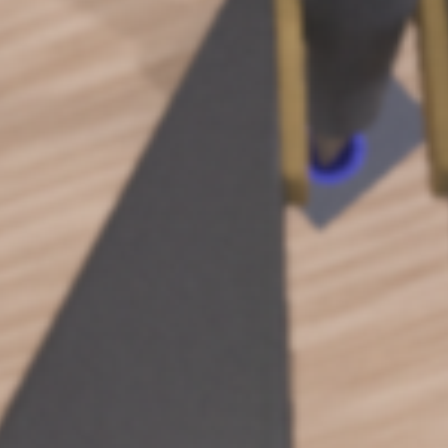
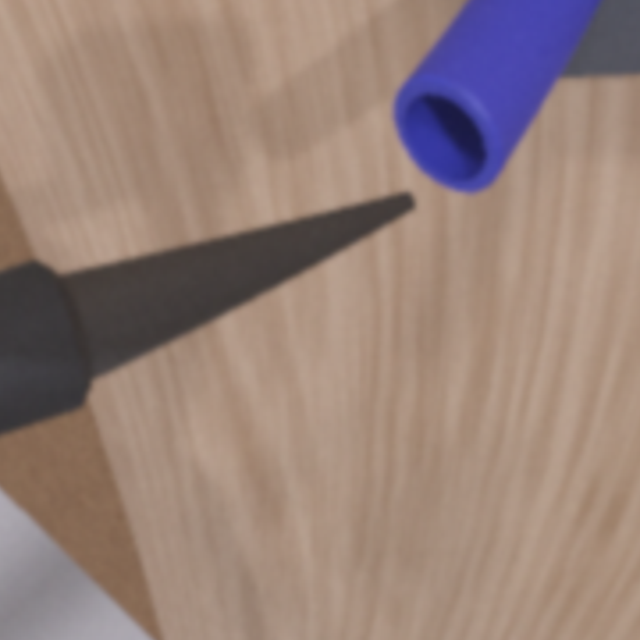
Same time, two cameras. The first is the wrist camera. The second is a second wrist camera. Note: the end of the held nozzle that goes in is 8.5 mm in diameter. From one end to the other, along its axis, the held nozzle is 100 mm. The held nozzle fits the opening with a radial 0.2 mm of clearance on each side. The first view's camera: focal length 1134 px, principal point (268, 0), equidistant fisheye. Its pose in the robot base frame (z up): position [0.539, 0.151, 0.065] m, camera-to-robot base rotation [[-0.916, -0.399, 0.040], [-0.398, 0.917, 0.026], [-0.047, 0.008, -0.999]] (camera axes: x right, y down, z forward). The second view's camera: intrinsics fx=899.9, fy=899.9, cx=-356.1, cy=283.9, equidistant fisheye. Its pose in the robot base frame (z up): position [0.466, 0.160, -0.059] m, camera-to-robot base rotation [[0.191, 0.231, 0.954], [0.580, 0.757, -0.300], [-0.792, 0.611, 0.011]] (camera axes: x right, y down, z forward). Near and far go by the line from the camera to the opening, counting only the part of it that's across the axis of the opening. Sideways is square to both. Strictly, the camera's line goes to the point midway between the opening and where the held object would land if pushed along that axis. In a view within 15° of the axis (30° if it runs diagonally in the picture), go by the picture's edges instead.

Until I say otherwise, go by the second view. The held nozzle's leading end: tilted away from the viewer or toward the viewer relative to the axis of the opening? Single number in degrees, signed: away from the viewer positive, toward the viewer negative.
-2

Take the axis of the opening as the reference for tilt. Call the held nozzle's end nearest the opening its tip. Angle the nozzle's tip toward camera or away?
away

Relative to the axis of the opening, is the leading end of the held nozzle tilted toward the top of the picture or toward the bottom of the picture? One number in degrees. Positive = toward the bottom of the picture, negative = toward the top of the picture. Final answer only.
23

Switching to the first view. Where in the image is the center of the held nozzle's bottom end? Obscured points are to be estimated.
(325, 160)

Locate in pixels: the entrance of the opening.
(328, 148)

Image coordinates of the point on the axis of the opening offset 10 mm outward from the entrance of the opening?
(328, 157)

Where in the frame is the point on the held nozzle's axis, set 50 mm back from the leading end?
(346, 53)

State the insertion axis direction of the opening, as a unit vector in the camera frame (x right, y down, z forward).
[0.05, -0.01, 1.00]

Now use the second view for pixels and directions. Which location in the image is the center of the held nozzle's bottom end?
(409, 200)

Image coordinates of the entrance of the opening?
(444, 138)

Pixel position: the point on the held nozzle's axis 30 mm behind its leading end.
(104, 317)

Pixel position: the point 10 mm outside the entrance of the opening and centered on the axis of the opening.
(393, 206)

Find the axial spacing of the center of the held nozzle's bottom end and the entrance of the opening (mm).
8 mm

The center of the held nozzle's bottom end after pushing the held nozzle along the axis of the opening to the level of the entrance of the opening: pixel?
(450, 146)

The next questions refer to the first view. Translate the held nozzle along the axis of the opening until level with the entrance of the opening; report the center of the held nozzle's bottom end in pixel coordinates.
(325, 152)
